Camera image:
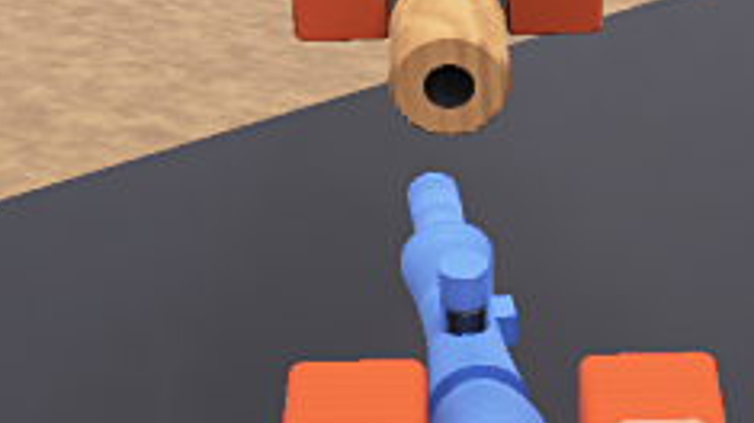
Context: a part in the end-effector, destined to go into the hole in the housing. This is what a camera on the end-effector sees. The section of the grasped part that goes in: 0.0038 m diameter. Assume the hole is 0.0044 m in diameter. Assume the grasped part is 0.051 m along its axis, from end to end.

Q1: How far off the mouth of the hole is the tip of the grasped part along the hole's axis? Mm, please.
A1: 17.4 mm
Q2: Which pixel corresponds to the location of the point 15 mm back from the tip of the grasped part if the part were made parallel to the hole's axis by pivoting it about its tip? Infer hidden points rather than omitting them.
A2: x=433, y=309
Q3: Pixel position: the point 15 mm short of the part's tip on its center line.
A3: x=456, y=306
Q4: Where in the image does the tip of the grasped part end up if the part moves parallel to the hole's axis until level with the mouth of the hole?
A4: x=431, y=77
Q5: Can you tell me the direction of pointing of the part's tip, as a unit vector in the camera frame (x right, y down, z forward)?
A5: [-0.15, -0.55, 0.82]
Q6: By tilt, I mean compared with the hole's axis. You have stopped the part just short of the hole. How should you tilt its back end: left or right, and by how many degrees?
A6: Left, 6°
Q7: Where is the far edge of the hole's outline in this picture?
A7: x=449, y=108
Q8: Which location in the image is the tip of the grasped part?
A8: x=432, y=192
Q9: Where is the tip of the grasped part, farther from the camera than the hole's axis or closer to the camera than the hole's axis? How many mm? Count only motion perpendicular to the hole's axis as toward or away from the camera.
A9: 0.9 mm closer
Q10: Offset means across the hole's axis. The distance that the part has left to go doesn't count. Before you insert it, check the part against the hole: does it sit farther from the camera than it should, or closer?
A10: Closer
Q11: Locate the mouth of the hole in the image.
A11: x=449, y=86
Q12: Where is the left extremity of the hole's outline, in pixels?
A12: x=423, y=87
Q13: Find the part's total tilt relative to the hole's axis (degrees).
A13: 6
